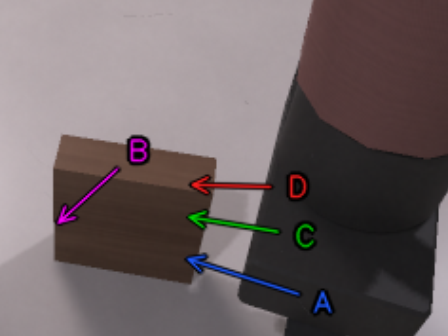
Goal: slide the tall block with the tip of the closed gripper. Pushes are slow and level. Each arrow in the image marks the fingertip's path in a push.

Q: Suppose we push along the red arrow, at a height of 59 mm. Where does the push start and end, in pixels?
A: From (270, 186) to (192, 184)

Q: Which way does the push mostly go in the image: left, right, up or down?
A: left

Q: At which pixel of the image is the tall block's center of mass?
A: (129, 213)

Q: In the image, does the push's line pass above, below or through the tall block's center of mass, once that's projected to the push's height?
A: Through it

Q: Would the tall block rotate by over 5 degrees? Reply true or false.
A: false
